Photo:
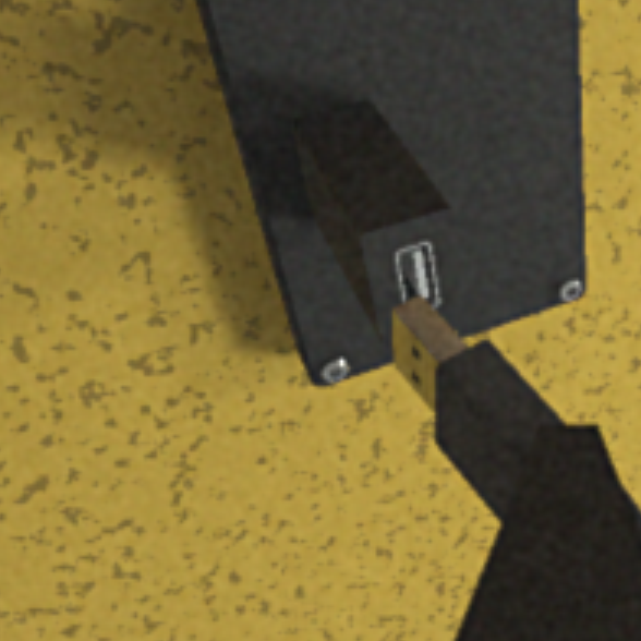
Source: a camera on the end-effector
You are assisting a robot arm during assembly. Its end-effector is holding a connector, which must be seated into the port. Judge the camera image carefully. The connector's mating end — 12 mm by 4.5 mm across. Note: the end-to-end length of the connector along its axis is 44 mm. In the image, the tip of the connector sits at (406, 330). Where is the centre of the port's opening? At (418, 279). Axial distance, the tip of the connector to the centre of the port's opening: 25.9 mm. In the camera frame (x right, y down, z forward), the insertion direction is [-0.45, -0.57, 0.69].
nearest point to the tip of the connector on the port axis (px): (480, 376)
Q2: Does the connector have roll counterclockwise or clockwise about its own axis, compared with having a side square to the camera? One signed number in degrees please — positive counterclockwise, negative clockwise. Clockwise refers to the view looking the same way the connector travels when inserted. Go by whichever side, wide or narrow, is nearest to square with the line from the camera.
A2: -24
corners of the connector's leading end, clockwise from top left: (391, 307), (421, 293), (420, 351), (392, 365)
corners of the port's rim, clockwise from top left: (397, 253), (427, 243), (437, 305), (408, 314)
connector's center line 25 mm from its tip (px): (521, 462)
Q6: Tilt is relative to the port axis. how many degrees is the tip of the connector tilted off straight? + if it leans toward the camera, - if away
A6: +16°
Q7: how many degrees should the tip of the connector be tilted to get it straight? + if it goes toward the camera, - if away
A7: -16°
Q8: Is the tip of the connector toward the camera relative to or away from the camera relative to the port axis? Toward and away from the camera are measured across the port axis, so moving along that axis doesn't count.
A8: toward
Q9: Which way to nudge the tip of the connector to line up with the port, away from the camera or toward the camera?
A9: away
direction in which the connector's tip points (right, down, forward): [-0.63, -0.64, 0.45]
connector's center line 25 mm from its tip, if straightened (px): (480, 455)
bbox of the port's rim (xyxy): [397, 243, 437, 314]
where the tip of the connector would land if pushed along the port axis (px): (348, 231)
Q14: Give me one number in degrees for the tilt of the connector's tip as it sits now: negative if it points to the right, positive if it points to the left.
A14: +8°
